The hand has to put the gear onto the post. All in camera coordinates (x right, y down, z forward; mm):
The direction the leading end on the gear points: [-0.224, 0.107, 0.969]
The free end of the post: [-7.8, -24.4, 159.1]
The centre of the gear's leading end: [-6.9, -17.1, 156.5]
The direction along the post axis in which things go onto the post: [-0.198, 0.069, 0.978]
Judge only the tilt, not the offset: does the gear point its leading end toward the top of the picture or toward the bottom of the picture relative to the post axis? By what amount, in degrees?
2° down

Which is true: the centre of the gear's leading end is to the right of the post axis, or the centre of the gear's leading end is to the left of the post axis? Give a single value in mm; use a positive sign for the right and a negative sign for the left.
0.5

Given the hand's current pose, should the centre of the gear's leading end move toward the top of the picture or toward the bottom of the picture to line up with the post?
Up

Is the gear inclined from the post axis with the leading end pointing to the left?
Yes
